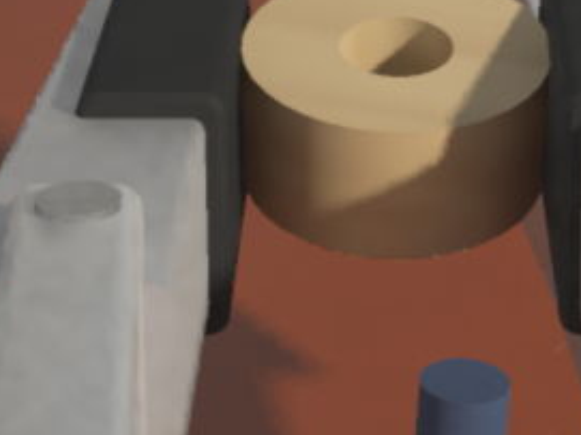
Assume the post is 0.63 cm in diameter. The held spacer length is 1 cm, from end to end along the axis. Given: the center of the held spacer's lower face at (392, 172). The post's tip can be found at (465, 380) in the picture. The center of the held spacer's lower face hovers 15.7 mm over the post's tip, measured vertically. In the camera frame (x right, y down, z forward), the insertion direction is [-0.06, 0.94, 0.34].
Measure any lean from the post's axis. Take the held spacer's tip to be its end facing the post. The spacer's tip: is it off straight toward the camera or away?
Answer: Away, by 10°.
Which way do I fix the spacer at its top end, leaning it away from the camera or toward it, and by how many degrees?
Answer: Away from the camera, 10°
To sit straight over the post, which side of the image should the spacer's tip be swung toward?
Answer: Left
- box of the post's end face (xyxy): [419, 358, 510, 403]
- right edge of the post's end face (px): (510, 384)
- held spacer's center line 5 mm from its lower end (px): (394, 109)
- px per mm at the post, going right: 14.4
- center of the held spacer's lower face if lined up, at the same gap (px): (482, 174)
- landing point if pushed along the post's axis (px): (378, 378)
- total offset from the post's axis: 0.60 cm
